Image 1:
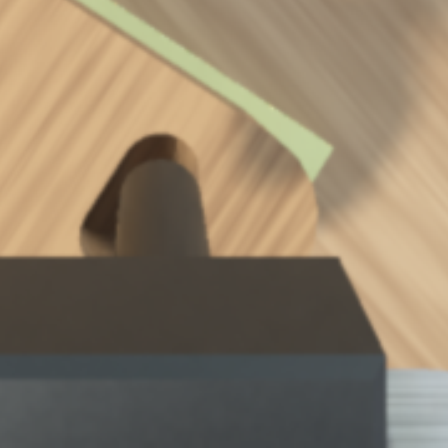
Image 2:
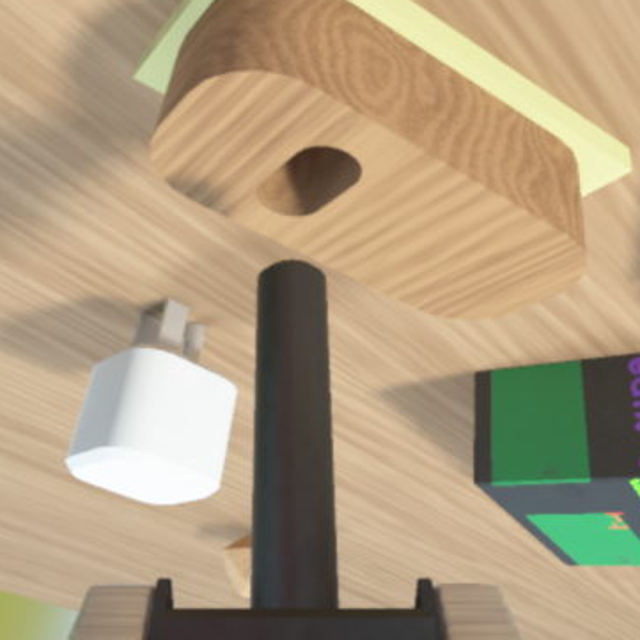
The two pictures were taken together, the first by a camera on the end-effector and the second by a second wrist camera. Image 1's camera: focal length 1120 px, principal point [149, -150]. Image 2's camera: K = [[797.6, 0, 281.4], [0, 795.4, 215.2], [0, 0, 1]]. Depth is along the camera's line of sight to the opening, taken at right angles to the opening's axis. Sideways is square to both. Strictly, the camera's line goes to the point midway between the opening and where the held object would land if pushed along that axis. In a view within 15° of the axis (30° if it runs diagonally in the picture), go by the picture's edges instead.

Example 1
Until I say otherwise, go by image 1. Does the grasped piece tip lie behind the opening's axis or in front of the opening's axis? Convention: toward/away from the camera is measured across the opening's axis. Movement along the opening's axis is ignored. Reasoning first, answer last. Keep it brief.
Image 1: tip at [160, 238], opening at [139, 204]
Image 2: tip at [291, 291], opening at [307, 183]
Let g be the gap along the axis, d the offset away from image 1's camera, and s the offset to the right in image 1
s ≈ 0.5 mm
In image 1 it looks 4.3 mm out along the axis: 0.3 g + 0.95 d - 0.01 s = 4.3
In image 2 it looks 14.8 mm out along the axis: 0.8 g - 0.53 d + 0.29 s = 14.8
Solving: g = 17.6 mm, d = -1.0 mm
Final answer: In front

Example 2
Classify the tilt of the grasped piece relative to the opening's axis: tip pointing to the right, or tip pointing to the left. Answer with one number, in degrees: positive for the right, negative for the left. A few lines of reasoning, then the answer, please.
Tip at [160, 238]
30 mm back along its center line: [164, 356]
If it were straight, that would be at [213, 348]
The difference has a component of 47.8 px to the left
At about 11.91 px/mm, that's 47.8 / 11.91 = 4.0 mm
Its tail end leans asin(4.0 / 30) = 8° that way, so its tip points to the right
Final answer: 8

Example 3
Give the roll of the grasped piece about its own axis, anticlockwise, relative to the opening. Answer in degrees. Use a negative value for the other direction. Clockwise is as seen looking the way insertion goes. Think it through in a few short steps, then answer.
Across its tip, its midline runs from [129, 238] to [192, 238]
Matched to the opening, that would run from [134, 221] to [186, 255]
So it's rolled about 34° anticlockwise
Final answer: 34

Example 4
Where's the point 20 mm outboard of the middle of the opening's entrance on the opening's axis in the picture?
[163, 256]

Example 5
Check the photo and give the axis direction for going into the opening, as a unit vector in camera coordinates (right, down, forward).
[-0.14, 0.03, 0.99]

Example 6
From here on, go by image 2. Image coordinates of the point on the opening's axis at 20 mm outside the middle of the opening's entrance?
[289, 301]

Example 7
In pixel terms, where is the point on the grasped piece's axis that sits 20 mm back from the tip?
[292, 433]

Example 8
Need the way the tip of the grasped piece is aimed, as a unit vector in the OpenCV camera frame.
[0.00, -0.81, 0.59]

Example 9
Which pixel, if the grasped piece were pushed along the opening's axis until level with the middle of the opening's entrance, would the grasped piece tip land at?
[307, 188]

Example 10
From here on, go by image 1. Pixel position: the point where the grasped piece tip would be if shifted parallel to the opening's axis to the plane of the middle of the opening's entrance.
[140, 195]

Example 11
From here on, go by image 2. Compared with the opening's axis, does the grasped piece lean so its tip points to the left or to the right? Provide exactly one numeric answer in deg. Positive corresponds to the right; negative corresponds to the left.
-8

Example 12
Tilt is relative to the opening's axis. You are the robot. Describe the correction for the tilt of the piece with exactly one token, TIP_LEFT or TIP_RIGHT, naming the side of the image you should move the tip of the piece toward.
TIP_RIGHT
